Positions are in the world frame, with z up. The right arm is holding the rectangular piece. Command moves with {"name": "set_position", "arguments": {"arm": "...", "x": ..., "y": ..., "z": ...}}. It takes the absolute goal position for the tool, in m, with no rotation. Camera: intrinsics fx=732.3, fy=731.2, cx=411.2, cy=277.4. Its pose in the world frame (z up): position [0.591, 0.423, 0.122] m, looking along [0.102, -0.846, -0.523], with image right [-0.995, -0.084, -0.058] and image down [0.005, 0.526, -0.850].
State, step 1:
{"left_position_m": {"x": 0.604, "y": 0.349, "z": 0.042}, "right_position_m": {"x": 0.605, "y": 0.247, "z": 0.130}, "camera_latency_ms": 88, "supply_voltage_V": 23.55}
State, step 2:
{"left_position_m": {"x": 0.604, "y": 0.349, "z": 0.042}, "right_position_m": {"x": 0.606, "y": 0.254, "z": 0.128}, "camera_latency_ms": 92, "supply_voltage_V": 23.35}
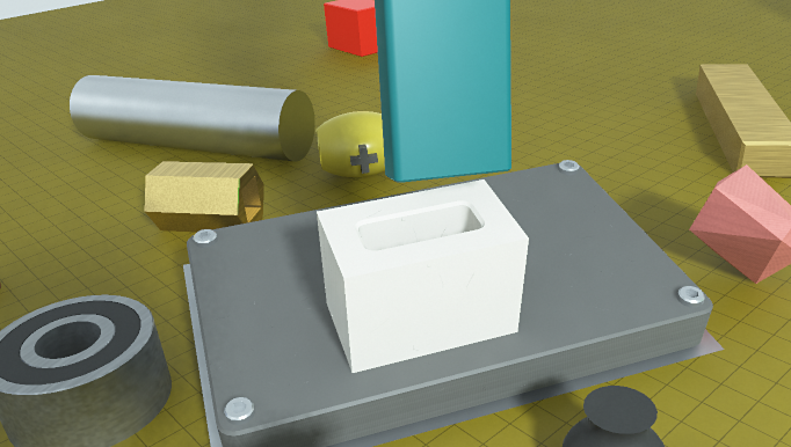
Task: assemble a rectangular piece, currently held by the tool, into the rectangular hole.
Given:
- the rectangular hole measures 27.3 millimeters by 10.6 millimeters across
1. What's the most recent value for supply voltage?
23.35 V
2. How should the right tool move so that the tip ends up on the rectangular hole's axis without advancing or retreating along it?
{"name": "set_position", "arguments": {"arm": "right", "x": 0.612, "y": 0.256, "z": 0.128}}
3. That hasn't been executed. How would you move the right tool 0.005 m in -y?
{"name": "set_position", "arguments": {"arm": "right", "x": 0.606, "y": 0.249, "z": 0.128}}
